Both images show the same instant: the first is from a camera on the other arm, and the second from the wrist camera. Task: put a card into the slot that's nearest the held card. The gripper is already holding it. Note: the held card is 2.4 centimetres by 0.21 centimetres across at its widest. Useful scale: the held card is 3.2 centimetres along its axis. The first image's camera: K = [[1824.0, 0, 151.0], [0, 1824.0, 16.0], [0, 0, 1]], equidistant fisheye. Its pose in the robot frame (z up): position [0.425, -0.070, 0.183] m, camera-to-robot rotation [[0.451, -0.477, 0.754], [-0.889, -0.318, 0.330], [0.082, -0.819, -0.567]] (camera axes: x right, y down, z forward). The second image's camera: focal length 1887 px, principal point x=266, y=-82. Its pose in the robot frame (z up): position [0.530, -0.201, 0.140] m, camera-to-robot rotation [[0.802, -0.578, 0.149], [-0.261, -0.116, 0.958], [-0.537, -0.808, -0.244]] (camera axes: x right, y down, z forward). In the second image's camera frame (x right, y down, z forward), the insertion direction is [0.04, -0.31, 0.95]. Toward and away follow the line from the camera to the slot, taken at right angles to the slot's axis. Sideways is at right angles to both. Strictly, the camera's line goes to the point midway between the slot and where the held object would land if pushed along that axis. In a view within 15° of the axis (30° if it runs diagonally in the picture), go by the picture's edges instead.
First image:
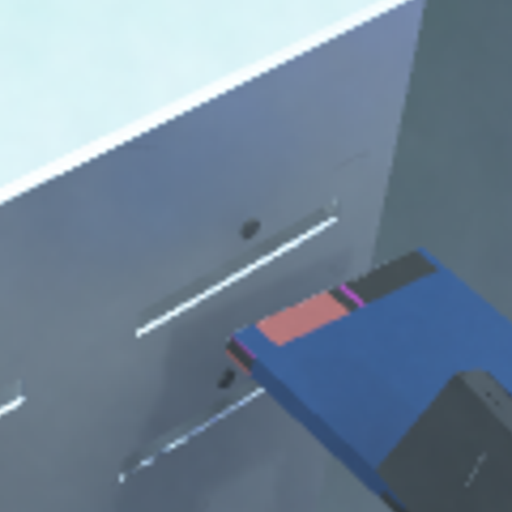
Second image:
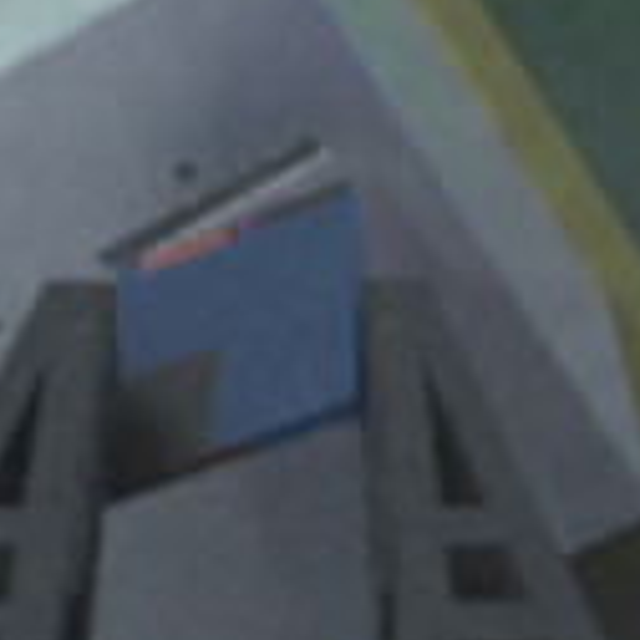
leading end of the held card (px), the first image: x=327, y=296
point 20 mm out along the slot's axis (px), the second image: x=192, y=314
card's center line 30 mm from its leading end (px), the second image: x=217, y=441
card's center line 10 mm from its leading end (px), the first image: x=407, y=368
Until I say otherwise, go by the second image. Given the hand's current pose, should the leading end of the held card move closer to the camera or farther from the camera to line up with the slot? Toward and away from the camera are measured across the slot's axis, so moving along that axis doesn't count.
farther
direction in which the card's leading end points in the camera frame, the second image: [0.04, -0.39, 0.92]
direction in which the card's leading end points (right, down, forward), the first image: [-0.63, -0.53, 0.57]
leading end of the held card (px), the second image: x=240, y=228
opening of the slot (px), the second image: x=209, y=205
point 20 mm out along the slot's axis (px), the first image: x=412, y=394
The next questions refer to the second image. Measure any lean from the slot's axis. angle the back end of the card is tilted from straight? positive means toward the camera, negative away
-4°
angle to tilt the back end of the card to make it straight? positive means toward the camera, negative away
+4°
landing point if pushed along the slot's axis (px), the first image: x=270, y=253
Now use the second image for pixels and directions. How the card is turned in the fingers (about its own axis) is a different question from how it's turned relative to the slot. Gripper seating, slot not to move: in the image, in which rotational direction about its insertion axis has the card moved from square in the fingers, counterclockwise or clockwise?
Counterclockwise
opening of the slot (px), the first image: x=242, y=264
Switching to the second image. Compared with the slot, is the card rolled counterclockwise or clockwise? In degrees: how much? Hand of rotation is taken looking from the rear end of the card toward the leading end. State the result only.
clockwise, 7 degrees
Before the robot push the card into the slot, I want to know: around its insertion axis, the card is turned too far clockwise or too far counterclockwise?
Too far clockwise
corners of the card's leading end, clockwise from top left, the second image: x=117, y=266, x=355, y=172, x=365, y=190, x=128, y=283
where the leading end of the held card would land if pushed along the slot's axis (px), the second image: x=244, y=193
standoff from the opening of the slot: 7.0 mm
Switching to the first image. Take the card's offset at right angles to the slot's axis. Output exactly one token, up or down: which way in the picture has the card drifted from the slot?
up
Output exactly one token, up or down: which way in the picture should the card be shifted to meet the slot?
down
